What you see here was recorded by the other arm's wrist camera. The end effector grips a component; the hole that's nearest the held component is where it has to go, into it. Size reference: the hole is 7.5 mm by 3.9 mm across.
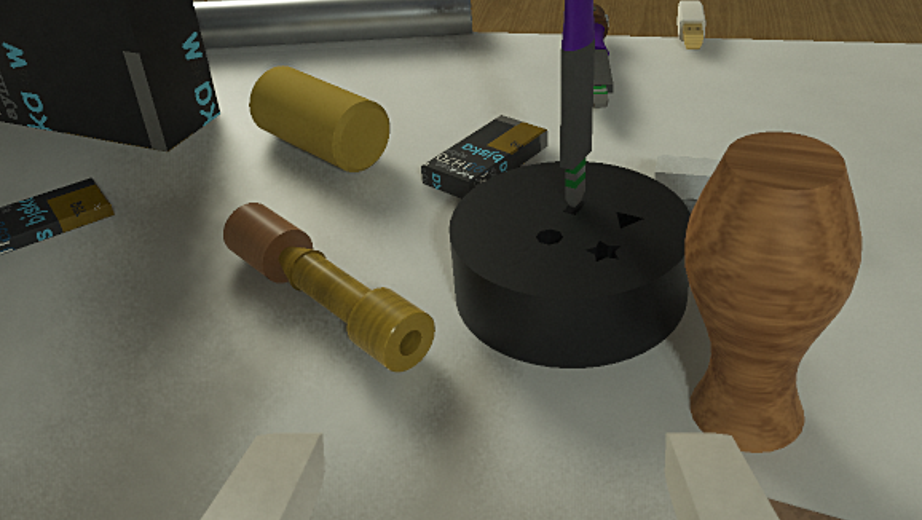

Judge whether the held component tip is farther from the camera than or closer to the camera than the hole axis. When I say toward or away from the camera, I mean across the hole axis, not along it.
Farther
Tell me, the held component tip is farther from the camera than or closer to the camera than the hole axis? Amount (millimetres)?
1 mm farther
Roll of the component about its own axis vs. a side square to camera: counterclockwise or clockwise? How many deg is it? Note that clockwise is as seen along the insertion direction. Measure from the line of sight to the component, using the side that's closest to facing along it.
Unclear from this view: probably between 40 deg clockwise and 11 deg clockwise. I'd look again from closer, or from another side.
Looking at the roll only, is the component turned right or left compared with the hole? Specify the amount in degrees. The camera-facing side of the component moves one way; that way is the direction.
Hard to tell from this view: probably between 13 deg left and 16 deg right. A closer look or another angle would help.
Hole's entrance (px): (574,206)
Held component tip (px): (575,203)
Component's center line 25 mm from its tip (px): (576,123)
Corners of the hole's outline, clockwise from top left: (573,198), (586,201), (575,214), (562,211)
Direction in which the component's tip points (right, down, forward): [0.02, 0.85, 0.53]
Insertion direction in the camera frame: [0.04, 0.83, 0.56]
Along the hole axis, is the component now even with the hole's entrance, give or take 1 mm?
Yes
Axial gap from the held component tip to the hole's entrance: 0 mm
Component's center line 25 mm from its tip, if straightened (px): (575,124)
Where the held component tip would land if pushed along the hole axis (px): (575,204)
